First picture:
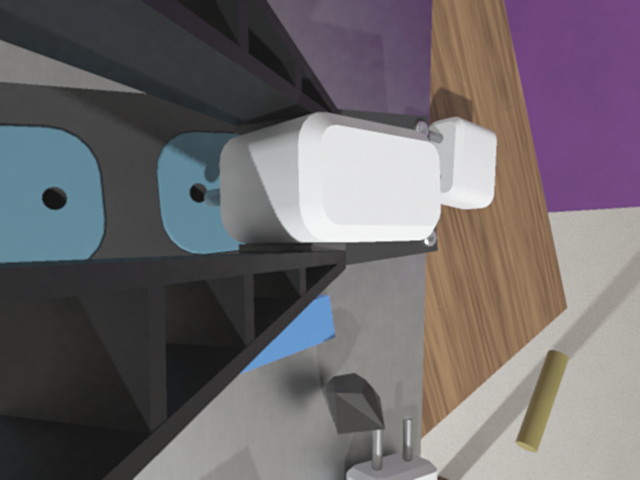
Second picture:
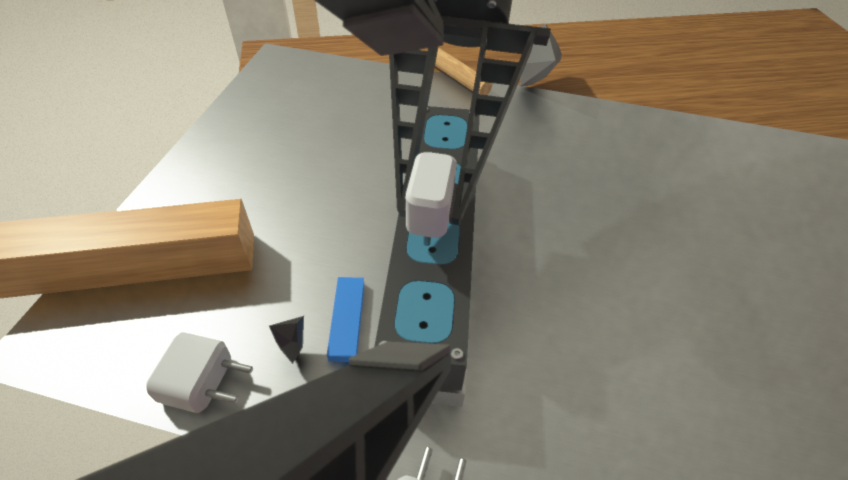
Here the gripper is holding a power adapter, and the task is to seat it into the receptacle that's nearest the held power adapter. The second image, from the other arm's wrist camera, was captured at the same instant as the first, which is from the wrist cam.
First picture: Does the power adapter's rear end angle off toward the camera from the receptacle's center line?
no
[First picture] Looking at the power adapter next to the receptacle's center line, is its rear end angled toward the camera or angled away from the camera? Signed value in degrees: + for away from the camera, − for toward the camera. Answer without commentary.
+4
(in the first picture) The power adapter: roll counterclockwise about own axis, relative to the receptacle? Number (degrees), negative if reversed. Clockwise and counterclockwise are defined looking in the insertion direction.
-5
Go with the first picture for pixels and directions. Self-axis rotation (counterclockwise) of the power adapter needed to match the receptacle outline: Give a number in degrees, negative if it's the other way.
+5
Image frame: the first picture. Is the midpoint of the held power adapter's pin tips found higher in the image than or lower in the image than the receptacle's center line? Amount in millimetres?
3 mm lower
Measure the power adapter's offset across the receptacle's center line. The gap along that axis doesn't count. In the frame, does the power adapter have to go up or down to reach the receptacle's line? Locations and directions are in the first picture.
It has to go up in the frame.
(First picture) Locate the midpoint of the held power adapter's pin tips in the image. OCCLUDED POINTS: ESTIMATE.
[242, 200]
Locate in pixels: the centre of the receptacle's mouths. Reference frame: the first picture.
[230, 191]
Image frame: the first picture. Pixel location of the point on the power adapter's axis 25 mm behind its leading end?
[303, 191]
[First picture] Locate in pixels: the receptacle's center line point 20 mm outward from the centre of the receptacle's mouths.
[271, 184]
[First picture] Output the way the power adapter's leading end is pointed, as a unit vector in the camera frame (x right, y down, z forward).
[-0.67, 0.02, 0.74]
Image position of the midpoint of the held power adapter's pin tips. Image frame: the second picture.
[429, 231]
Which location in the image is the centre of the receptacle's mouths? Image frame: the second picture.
[433, 238]
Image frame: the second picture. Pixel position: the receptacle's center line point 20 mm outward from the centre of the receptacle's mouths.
[435, 216]
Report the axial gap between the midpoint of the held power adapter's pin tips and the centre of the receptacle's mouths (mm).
6
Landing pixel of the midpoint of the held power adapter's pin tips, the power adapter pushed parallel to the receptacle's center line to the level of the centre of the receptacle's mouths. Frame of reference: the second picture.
[429, 237]
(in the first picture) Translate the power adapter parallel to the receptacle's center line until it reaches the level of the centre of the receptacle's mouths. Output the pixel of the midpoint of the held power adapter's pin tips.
[231, 201]
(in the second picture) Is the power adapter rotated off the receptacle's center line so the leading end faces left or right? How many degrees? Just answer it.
0°
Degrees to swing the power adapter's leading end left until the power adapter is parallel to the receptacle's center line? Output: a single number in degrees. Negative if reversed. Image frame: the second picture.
0
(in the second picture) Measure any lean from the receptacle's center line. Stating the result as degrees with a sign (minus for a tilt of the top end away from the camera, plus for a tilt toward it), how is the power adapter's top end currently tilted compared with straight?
+4°
